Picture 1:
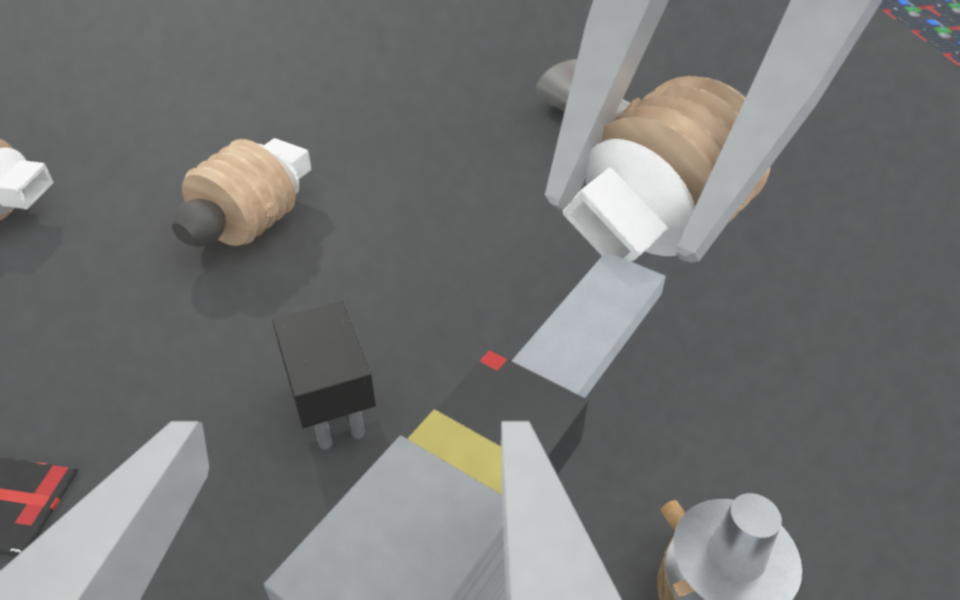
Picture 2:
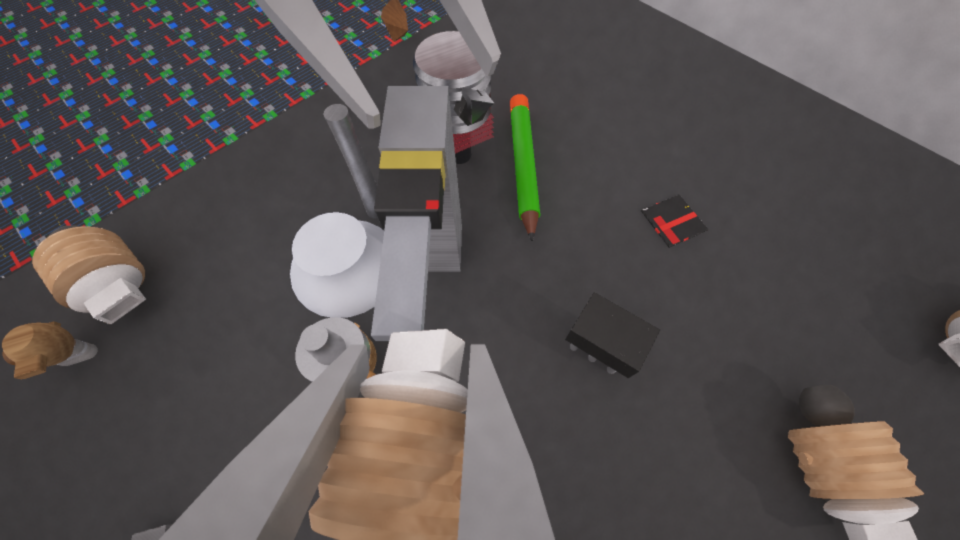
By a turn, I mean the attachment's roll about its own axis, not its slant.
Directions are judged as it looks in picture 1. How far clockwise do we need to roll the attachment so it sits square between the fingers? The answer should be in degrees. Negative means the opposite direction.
-28
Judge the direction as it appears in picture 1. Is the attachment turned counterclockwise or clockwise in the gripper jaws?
clockwise
